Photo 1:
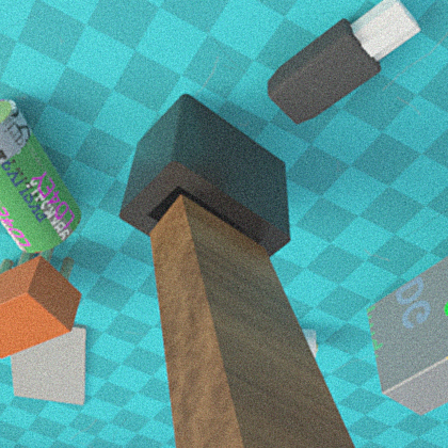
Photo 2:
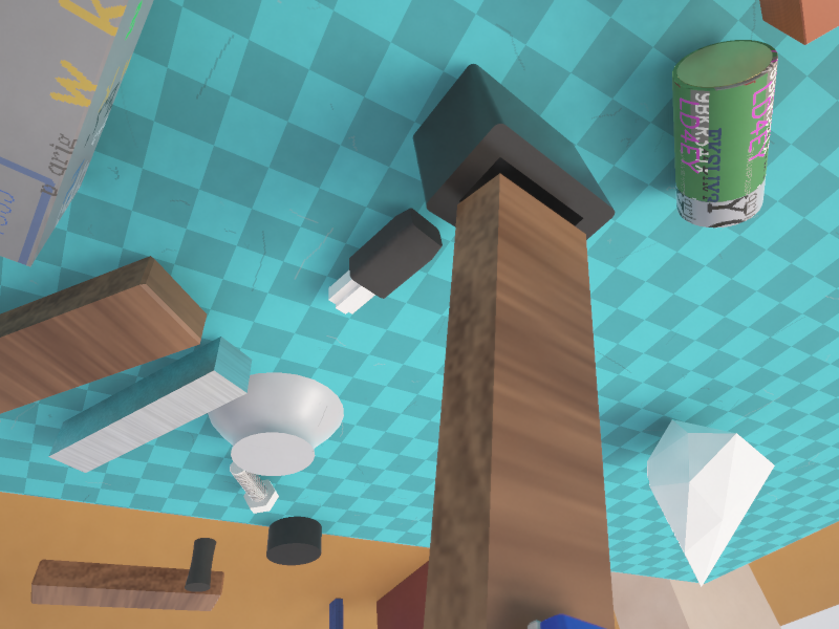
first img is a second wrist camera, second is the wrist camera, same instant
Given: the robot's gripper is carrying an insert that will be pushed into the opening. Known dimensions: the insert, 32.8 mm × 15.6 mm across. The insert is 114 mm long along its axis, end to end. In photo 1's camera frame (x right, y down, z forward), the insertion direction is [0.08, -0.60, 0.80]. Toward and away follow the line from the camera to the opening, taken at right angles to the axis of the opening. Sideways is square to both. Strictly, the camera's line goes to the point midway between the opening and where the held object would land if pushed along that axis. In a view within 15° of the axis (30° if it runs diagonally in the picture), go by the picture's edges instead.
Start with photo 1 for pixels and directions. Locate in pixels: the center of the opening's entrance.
(205, 227)
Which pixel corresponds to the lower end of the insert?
(208, 239)
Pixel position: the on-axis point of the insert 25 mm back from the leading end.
(221, 284)
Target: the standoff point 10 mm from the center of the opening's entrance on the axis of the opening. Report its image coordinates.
(203, 250)
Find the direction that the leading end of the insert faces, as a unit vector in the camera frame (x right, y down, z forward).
[-0.12, -0.37, 0.92]
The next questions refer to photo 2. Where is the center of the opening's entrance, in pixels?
(523, 210)
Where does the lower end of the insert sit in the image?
(522, 216)
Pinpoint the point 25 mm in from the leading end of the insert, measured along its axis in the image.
(522, 294)
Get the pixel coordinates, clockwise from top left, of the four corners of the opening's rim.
(500, 156), (583, 218), (542, 255), (459, 201)
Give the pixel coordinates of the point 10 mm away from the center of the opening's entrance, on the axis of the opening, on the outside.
(532, 231)
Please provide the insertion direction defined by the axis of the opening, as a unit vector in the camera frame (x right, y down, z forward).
[-0.10, -0.70, 0.71]
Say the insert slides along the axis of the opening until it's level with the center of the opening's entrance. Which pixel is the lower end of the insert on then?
(519, 207)
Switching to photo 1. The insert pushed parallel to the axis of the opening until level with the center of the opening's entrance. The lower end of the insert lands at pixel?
(208, 230)
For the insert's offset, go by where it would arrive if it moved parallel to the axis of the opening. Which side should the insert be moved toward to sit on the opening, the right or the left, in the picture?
left
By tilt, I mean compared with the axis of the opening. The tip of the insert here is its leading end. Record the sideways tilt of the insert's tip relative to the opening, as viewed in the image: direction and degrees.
Left, 10°
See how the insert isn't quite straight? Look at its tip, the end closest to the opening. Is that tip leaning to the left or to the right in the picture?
Left
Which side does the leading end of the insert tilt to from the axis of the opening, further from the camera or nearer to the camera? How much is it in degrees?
further, 15°
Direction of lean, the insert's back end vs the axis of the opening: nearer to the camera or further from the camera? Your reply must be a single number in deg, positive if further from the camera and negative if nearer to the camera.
-15
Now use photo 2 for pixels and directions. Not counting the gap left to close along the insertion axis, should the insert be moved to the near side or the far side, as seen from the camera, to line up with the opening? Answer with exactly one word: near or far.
far
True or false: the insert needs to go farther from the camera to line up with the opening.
True
